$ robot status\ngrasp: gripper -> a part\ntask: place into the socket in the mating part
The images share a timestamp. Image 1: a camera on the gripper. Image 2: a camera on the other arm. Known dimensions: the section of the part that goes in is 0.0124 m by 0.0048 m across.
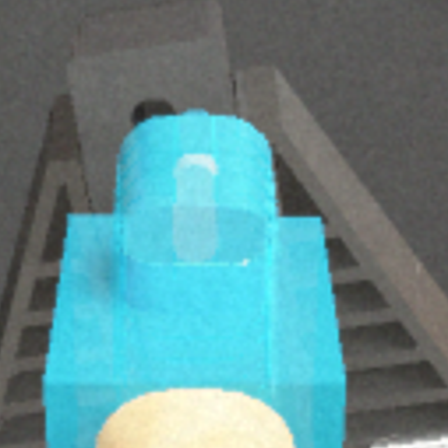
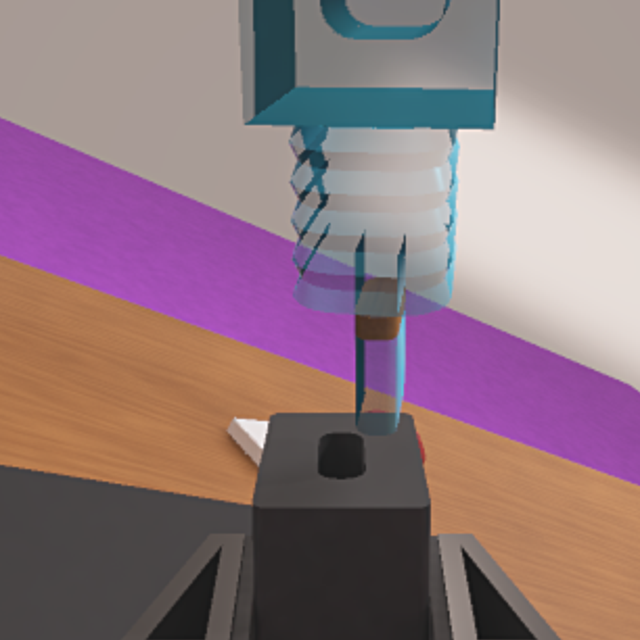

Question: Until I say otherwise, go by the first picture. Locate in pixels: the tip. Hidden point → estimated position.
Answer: (195, 153)

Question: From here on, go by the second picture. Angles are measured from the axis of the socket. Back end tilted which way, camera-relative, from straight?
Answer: Toward the camera.

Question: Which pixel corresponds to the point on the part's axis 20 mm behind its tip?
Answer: (381, 252)

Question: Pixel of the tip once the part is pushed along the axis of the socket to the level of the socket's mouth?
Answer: (380, 452)

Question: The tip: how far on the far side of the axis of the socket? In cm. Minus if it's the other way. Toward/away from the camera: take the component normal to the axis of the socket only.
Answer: 0.1

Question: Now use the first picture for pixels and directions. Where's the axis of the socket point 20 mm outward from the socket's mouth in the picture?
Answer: (153, 209)

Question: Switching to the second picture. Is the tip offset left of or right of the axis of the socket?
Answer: Right

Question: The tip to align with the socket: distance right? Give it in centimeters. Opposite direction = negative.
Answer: -0.5

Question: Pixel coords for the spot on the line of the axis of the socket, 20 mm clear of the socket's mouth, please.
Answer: (341, 291)

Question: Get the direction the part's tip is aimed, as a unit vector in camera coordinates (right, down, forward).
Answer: [0.01, 0.96, 0.29]

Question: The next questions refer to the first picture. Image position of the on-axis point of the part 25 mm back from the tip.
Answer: (195, 263)

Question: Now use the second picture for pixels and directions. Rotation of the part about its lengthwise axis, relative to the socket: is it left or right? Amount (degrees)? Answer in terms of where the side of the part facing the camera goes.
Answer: 9.0° left

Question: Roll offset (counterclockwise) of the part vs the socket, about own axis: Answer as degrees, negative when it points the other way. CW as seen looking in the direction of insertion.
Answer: -9.0

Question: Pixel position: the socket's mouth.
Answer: (341, 454)

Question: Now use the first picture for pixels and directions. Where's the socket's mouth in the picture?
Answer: (159, 149)

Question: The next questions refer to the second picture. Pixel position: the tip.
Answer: (380, 410)

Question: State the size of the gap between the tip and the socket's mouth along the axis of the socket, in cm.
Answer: 0.5

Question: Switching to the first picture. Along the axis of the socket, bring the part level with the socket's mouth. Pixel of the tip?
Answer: (195, 139)
